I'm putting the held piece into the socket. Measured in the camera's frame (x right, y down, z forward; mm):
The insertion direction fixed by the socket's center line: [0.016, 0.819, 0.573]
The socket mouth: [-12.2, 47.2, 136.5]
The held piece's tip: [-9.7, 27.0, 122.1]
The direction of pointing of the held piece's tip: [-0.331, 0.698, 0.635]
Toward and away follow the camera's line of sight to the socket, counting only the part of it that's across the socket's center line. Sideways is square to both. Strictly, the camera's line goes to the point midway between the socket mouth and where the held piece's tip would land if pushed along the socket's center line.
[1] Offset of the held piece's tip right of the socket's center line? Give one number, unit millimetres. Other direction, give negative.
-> 2.8
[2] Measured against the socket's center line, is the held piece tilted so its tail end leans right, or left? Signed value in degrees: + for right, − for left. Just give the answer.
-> 19
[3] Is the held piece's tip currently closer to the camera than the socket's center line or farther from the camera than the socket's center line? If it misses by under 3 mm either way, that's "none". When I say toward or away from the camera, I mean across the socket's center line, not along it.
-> none
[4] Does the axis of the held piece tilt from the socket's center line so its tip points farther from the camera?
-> Yes
